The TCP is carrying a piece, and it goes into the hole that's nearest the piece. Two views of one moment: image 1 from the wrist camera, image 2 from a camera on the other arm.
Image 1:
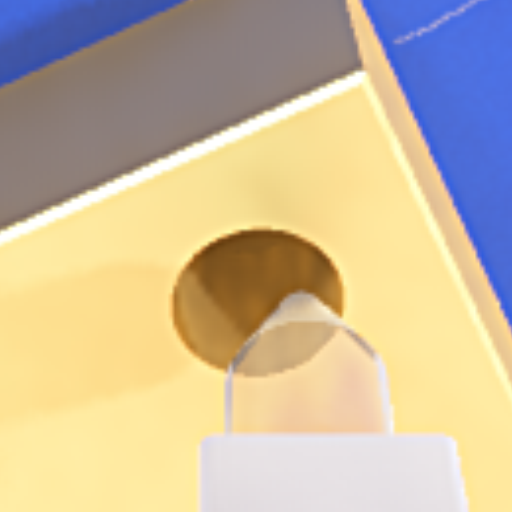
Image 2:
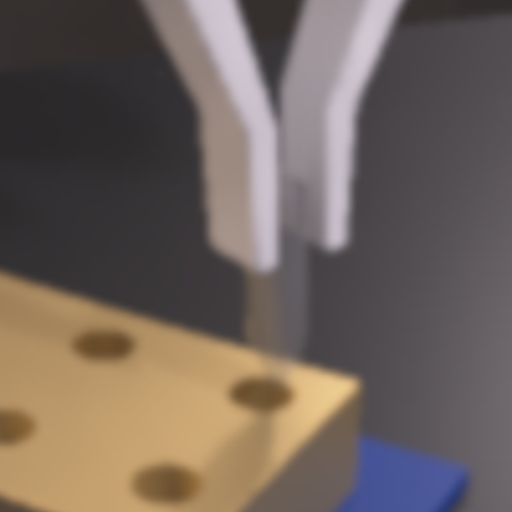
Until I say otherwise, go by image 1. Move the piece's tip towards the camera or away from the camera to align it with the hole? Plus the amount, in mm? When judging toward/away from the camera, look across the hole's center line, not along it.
1.2 mm away
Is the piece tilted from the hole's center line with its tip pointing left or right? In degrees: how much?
3° right
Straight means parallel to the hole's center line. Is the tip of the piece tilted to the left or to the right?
The tip is tilted to the right.
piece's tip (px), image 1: (300,308)
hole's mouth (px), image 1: (258,304)
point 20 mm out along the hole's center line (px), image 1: (281,484)
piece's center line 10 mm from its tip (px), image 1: (306,395)
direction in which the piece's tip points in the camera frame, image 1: [0.00, -0.59, 0.81]
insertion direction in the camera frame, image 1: [-0.05, -0.59, 0.81]
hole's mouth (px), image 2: (261,394)
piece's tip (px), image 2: (278,382)
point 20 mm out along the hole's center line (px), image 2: (264,294)
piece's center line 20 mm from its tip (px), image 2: (277,279)
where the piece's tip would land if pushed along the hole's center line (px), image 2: (278,397)
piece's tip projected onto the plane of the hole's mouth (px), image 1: (296,284)
